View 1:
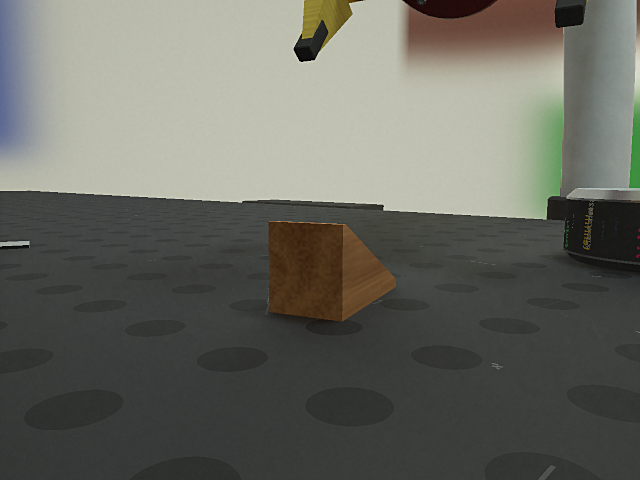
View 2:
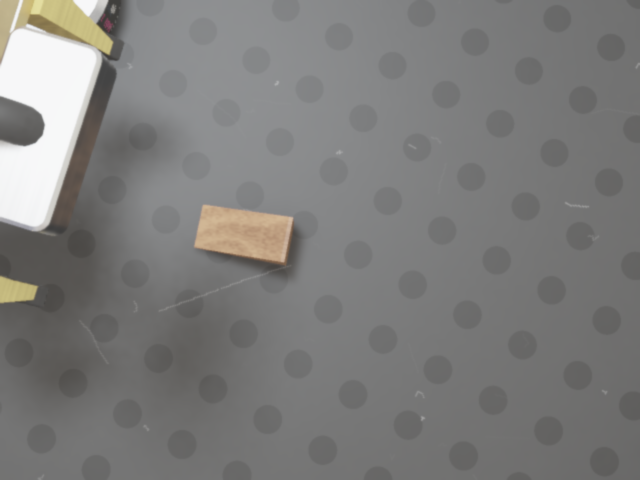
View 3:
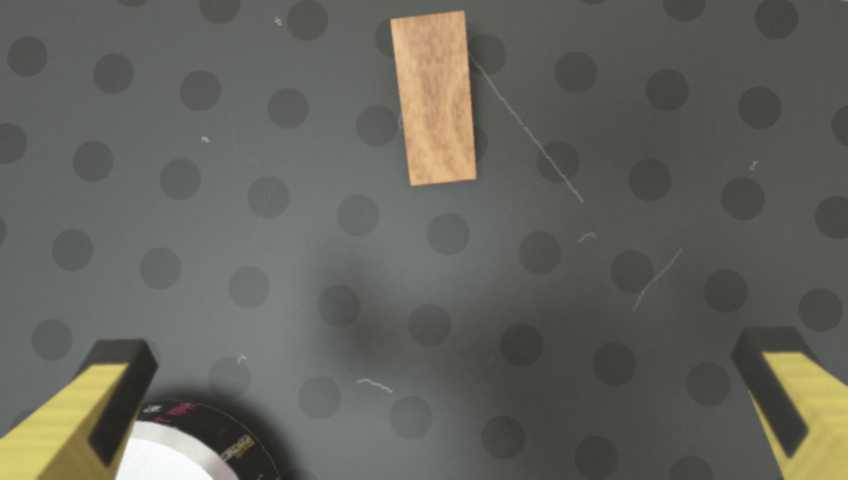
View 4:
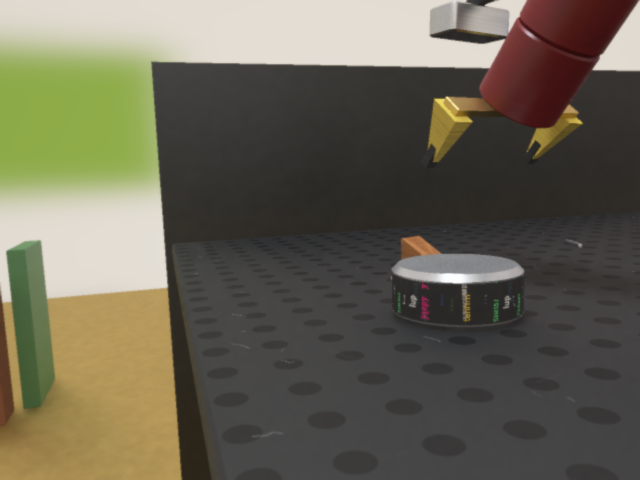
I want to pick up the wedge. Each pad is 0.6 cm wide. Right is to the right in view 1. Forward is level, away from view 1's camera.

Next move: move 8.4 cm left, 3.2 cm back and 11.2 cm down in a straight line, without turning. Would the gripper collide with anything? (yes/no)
yes
